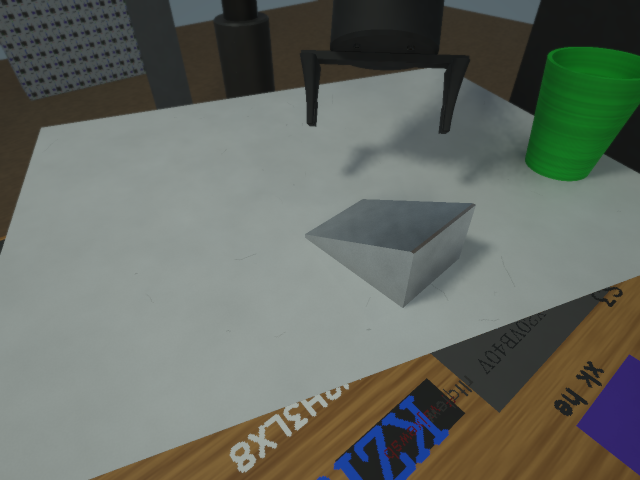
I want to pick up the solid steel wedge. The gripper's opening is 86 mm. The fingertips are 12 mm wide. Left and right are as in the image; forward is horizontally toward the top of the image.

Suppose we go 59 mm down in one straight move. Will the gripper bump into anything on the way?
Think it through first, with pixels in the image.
Path of the gripper's tip: [376, 129] to [370, 198]
Height above the table: 52 mm to -7 mm
After 49 mm, a finger hits the table at [427, 191].
Answer: Yes.
